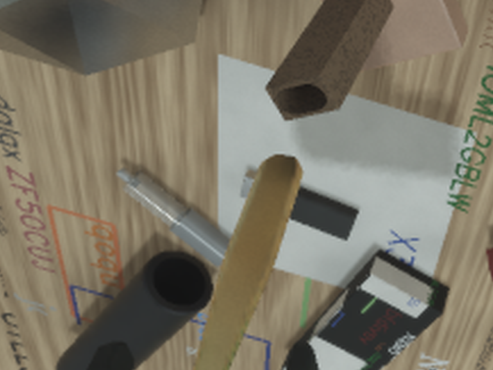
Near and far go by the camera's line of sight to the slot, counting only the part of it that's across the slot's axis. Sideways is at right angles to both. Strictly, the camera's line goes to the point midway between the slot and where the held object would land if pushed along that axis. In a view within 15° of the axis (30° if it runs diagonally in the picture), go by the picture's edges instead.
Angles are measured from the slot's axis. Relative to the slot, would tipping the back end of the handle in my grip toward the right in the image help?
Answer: No
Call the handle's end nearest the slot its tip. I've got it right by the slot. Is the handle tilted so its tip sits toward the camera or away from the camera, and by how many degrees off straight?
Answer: Tip away from the camera, 7°
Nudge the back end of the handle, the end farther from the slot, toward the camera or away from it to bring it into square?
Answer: Away from it
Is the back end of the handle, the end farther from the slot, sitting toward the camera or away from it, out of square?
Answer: Toward the camera
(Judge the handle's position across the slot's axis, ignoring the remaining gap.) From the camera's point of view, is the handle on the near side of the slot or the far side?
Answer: The far side.
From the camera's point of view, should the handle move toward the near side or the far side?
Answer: Toward the near side.
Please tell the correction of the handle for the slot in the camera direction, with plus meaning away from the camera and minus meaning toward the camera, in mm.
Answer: -8.0 mm
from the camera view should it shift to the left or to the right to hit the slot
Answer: to the left
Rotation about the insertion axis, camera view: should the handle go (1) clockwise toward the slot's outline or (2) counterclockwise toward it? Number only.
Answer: 2
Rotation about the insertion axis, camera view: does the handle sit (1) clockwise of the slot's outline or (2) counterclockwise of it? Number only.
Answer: 1
